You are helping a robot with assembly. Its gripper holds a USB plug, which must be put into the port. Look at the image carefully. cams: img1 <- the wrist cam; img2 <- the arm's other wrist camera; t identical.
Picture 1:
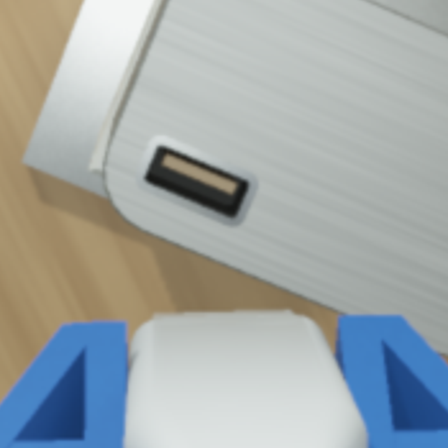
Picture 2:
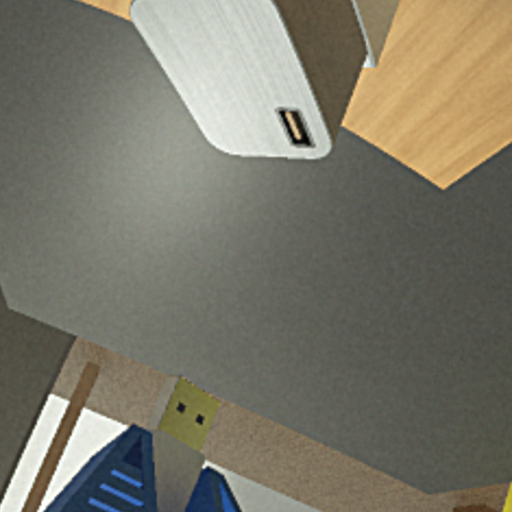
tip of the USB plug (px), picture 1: [222, 337]
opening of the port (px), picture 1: [196, 181]
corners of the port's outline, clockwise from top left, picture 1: [158, 142], [251, 181], [235, 220], [142, 181]
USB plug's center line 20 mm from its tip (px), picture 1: [232, 393]
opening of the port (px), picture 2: [295, 128]
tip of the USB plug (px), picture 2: [194, 388]
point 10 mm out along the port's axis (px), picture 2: [283, 155]
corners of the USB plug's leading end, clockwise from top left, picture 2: [167, 374], [180, 374], [221, 401], [208, 401]
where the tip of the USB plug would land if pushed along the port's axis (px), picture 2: [306, 123]
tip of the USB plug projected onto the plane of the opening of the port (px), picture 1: [199, 212]
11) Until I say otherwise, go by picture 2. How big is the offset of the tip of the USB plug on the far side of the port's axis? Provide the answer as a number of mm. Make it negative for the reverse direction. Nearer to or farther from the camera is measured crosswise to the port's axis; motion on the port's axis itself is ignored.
-3
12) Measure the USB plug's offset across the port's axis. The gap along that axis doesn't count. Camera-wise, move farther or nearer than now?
Farther
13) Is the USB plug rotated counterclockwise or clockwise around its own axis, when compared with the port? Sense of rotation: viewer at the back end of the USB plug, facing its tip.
counterclockwise
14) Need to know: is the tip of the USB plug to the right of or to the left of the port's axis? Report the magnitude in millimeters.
2 mm right
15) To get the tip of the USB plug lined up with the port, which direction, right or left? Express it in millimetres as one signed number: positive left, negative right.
2
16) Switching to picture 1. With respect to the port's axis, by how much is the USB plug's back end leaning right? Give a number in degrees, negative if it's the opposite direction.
0
